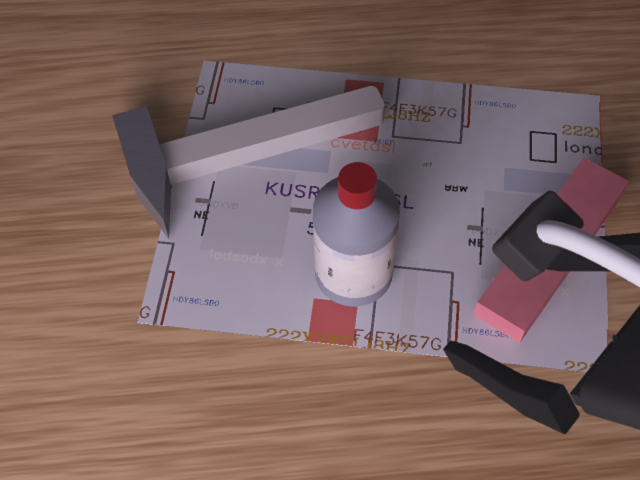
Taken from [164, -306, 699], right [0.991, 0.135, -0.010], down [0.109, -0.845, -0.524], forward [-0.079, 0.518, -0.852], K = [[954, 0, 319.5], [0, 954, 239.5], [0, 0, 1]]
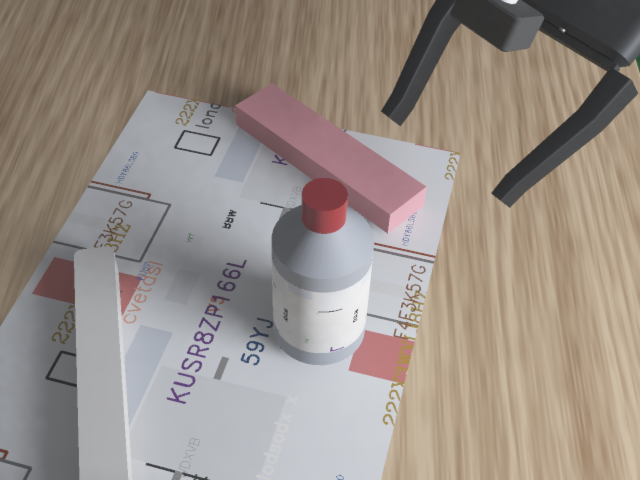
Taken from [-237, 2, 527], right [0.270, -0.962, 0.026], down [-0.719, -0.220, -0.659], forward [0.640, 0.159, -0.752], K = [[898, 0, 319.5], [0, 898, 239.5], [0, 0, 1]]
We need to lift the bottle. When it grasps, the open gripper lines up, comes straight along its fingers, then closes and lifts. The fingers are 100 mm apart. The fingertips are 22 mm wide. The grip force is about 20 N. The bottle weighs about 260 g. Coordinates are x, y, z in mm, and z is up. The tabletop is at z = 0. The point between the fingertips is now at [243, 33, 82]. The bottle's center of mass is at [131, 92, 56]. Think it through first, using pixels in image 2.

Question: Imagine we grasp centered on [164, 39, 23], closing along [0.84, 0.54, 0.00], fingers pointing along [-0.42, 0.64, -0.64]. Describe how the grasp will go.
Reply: Open fingertips: [380, 239] and [430, 345]
Their height above the table: 23 mm
Way in: clear.
Between the pads: nothing. They close 30 mm short of it.
Answer: The fingers miss it, and close on air.
